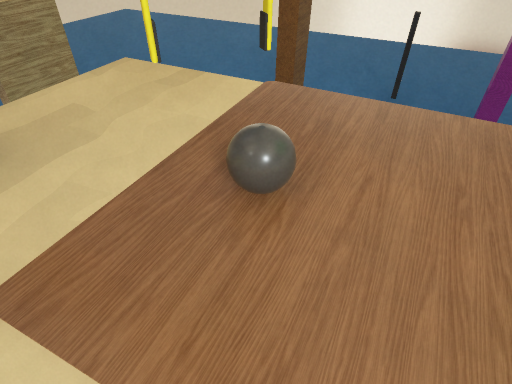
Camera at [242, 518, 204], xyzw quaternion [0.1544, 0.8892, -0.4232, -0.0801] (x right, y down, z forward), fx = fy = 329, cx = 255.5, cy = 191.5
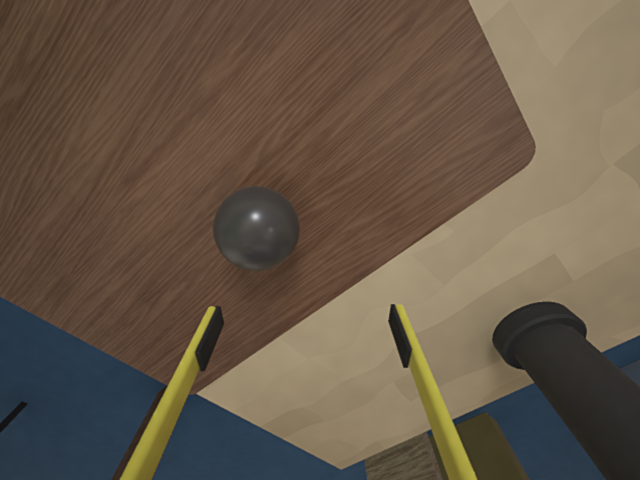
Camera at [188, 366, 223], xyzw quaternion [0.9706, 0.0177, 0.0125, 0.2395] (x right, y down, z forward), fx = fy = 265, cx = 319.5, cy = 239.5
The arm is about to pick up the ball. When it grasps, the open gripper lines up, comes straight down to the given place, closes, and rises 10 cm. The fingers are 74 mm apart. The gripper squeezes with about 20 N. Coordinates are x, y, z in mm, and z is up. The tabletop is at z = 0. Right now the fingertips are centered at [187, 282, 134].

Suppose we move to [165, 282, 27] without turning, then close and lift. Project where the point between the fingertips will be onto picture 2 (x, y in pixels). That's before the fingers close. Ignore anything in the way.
[283, 217]

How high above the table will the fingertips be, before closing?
27 mm

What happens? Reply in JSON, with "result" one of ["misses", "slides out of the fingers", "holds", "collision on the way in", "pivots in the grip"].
{"result": "collision on the way in"}

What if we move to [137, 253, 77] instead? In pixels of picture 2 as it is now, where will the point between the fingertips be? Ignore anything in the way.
[234, 285]

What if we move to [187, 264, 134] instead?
[305, 342]
